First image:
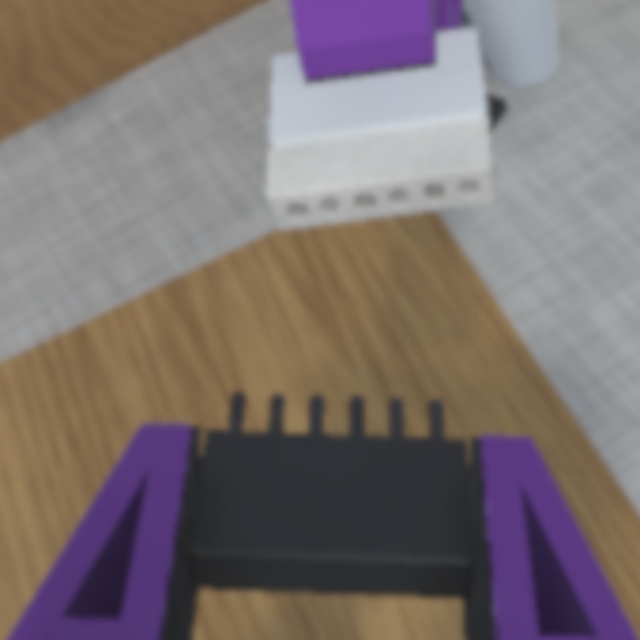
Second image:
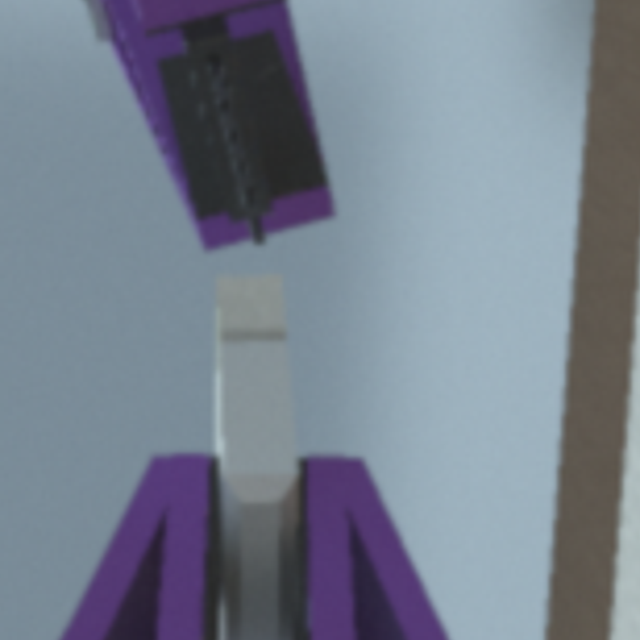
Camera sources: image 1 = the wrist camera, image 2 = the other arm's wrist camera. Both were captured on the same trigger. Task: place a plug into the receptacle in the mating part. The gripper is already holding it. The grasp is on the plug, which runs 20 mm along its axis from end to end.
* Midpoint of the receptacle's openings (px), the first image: (382, 200)
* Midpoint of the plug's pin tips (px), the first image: (337, 400)
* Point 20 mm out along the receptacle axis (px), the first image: (386, 353)
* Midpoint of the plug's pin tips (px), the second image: (242, 168)
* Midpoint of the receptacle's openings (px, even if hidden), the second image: (248, 380)
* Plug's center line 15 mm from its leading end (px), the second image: (217, 86)
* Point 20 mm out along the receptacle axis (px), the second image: (240, 236)
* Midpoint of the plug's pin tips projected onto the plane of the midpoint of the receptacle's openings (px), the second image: (251, 337)
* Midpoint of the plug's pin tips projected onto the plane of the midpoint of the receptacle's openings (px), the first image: (337, 208)
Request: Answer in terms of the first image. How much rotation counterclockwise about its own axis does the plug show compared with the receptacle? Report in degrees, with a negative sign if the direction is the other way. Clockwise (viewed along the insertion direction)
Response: -12
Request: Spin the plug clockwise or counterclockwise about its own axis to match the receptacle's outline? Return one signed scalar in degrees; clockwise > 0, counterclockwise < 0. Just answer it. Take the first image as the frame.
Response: -12
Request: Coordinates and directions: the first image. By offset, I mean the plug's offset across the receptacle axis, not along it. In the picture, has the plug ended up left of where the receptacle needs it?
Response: Yes
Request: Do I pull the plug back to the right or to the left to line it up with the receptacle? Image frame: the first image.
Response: right
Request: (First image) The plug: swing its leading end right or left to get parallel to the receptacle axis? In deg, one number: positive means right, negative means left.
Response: -1
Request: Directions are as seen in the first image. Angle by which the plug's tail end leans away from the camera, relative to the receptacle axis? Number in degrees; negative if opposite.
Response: -8
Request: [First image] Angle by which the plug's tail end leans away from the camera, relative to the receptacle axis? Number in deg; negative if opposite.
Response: -8
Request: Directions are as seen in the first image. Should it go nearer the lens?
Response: Yes
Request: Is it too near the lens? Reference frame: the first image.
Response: No
